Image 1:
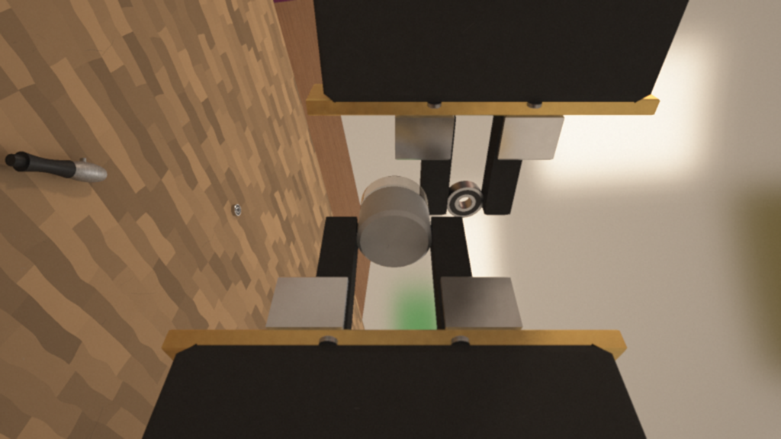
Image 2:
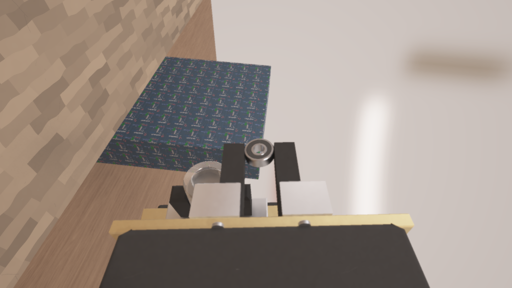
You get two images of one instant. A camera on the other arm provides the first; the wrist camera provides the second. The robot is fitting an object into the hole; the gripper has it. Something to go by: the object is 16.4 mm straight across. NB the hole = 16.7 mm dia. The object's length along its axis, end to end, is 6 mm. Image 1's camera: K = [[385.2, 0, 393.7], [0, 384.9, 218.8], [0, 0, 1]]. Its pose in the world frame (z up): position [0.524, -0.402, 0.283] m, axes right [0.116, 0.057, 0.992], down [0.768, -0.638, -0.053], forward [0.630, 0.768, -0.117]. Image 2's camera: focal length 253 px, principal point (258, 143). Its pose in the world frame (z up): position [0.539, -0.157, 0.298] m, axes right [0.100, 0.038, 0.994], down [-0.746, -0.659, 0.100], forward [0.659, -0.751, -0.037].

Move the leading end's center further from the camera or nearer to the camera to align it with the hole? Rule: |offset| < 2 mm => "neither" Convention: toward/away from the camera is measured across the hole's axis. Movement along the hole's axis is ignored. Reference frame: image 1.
nearer

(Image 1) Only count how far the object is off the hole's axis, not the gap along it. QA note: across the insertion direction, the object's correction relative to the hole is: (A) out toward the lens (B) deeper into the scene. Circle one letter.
A
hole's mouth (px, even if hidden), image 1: (394, 203)
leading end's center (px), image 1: (465, 203)
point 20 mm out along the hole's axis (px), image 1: (394, 178)
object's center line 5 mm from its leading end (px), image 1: (462, 196)
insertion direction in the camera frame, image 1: [0.00, 0.60, -0.80]
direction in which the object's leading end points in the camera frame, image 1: [0.07, 0.62, -0.78]
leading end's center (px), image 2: (259, 155)
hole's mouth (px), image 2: (206, 178)
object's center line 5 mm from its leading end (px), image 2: (259, 149)
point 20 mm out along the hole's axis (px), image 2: (199, 155)
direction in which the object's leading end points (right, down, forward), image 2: [0.08, 0.67, 0.74]
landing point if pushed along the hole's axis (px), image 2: (260, 167)
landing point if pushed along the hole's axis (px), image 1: (469, 217)
